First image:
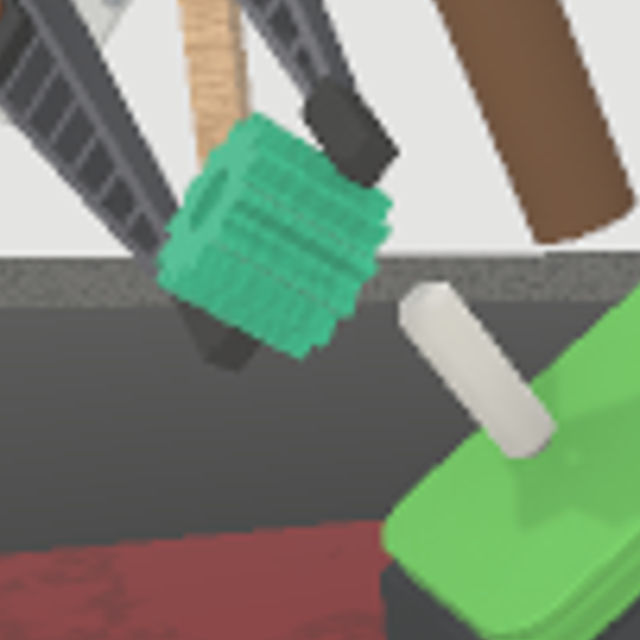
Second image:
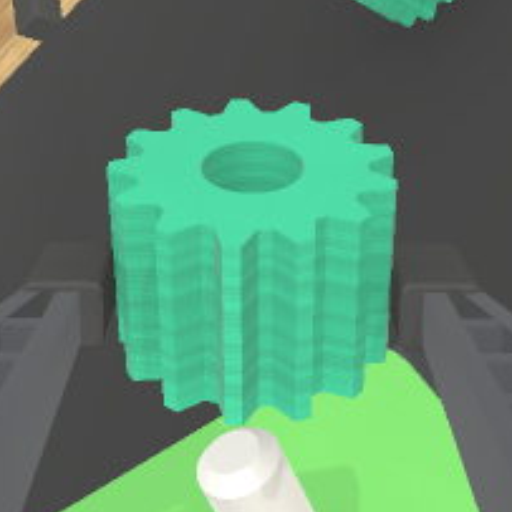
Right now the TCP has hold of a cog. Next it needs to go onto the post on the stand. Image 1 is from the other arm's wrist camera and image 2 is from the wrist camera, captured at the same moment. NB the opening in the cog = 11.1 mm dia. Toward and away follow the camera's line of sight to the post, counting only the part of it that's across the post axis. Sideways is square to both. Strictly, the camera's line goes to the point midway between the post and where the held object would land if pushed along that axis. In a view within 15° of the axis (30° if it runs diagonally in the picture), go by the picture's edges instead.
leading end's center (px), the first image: [337, 274]
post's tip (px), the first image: [416, 294]
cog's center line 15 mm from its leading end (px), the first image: [254, 226]
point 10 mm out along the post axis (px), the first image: [380, 248]
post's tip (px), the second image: [232, 451]
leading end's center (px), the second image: [253, 336]
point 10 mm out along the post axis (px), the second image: [202, 397]
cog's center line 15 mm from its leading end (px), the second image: [253, 229]
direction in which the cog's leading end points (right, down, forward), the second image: [0.00, 0.84, 0.54]
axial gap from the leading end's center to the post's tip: 12.1 mm
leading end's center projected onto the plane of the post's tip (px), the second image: [287, 404]
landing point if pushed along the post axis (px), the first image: [382, 330]
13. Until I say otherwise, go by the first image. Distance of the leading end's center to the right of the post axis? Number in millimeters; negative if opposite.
-8.2
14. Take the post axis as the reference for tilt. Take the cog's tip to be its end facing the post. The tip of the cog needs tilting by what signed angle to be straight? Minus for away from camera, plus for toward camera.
+2°
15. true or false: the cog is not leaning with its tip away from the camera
false
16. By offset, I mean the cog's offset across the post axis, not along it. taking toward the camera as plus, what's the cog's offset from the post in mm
+3.6 mm
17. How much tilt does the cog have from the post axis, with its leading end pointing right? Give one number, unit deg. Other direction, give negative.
20
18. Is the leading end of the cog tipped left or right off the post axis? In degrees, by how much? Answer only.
20° right
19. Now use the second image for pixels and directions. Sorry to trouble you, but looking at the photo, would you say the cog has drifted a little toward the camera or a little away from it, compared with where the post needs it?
away
